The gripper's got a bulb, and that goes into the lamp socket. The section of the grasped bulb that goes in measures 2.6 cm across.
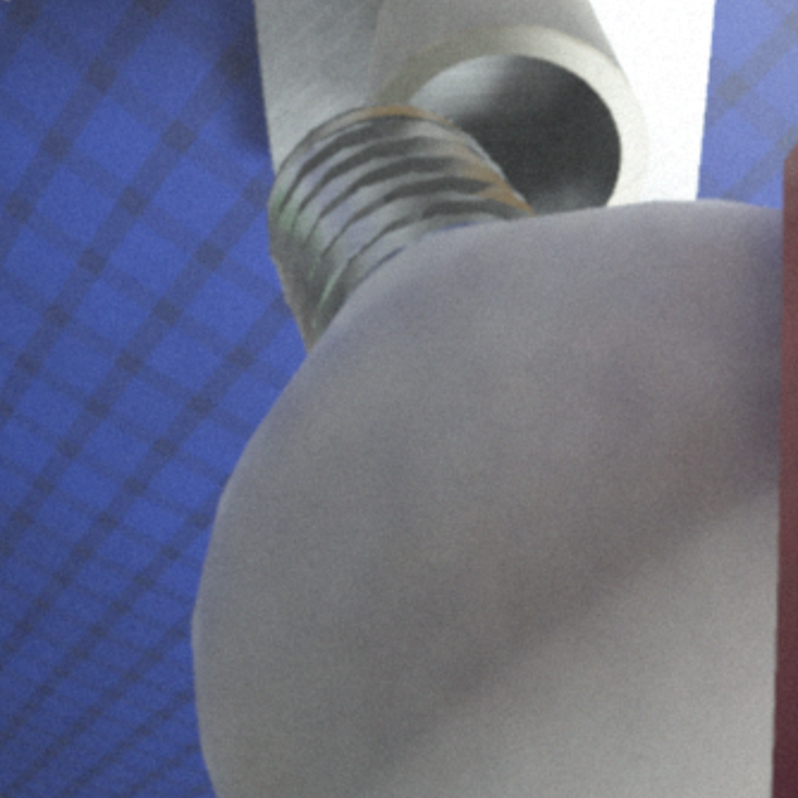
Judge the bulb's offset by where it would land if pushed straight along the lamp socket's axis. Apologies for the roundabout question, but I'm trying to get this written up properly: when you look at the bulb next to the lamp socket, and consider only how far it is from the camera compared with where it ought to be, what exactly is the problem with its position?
It's too far from the camera

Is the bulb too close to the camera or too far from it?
Too far

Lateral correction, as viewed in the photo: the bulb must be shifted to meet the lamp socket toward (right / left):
Right

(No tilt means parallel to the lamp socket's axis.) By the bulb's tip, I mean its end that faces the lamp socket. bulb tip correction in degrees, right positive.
19
